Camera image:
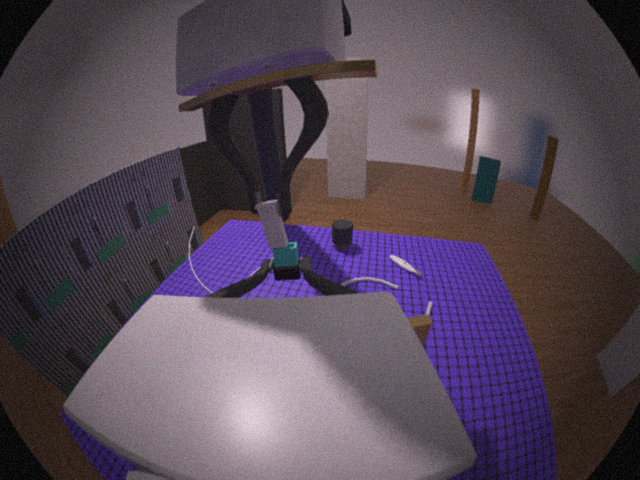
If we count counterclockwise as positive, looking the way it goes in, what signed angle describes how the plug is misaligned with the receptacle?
-13°
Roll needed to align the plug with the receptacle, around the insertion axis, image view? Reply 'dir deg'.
ccw 13
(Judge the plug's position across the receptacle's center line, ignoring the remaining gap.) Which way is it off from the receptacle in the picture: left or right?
Left
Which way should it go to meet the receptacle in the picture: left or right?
Right
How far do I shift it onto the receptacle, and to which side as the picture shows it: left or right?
3.6 mm to the right
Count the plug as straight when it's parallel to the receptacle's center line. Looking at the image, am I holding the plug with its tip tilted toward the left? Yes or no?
No
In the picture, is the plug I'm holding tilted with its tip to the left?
No
